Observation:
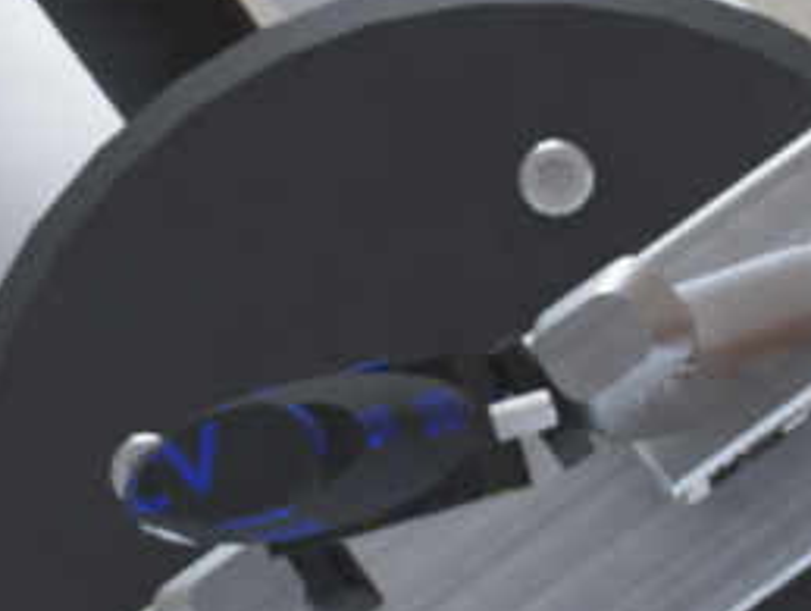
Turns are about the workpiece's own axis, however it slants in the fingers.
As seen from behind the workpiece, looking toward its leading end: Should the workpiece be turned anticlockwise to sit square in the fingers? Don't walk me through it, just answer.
no
